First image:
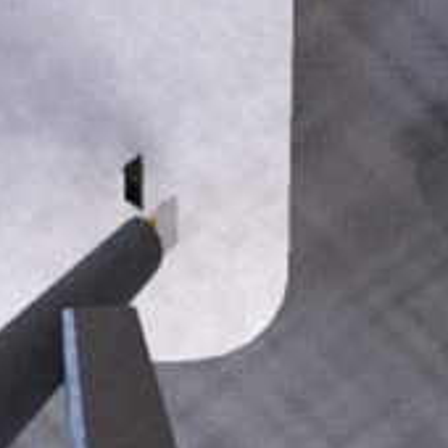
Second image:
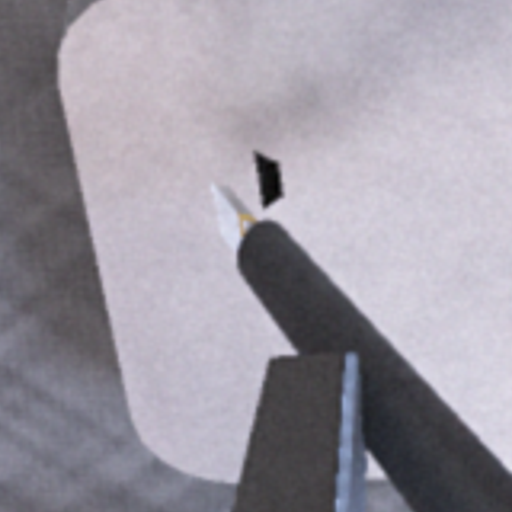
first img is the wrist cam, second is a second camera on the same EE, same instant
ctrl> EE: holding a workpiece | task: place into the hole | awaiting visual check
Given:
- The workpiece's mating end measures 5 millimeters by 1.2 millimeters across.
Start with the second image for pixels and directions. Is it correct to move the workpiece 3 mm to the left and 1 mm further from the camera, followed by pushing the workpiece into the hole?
Not yet. That move goes the wrong way. Tilt the workpiece's back end 30° to the left and 7° further from the camera, pivoting on its tip. Move the workpiece 3 mm to the right and 1 mm further from the camera. Then push it straight in.
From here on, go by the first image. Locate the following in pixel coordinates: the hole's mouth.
(133, 182)
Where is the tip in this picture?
(171, 216)
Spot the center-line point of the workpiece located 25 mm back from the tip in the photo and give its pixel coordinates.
(35, 353)
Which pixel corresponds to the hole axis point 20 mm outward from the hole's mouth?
(154, 292)
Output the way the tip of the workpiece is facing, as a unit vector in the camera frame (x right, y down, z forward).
[0.52, -0.37, 0.77]
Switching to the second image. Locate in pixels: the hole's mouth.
(269, 180)
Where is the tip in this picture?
(223, 204)
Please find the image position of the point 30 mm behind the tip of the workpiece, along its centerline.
(437, 465)
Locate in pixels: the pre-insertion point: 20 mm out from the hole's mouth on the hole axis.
(254, 379)
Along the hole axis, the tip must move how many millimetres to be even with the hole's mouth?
4 mm
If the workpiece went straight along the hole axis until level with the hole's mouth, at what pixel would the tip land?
(227, 167)
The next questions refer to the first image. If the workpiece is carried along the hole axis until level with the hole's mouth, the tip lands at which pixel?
(166, 196)
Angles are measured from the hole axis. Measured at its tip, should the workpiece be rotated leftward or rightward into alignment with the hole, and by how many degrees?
Leftward, 31°
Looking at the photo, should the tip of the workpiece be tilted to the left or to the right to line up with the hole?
To the left.
